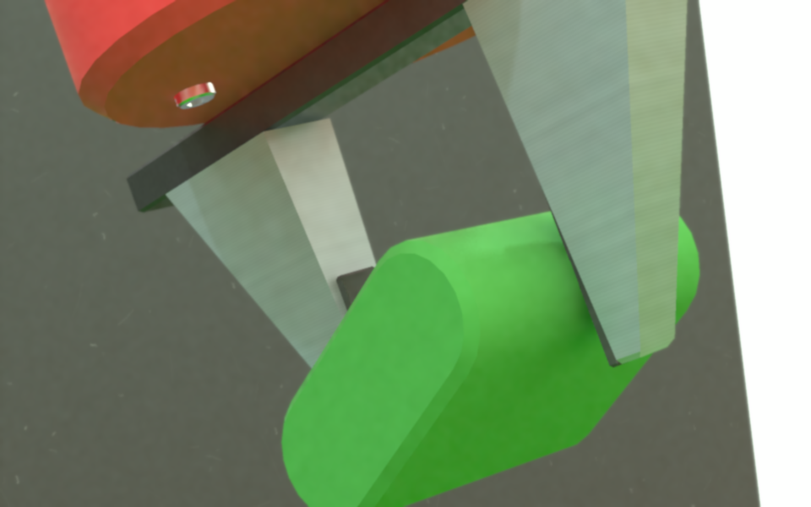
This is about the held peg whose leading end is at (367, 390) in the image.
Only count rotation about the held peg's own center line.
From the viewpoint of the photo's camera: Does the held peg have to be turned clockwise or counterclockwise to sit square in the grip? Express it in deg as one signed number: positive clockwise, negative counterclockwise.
26
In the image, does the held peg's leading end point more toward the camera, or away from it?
toward
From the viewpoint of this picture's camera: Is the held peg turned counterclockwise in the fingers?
yes
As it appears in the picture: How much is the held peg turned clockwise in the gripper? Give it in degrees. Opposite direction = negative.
-26
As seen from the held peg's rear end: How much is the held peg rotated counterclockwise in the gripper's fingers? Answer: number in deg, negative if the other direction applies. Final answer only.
-26
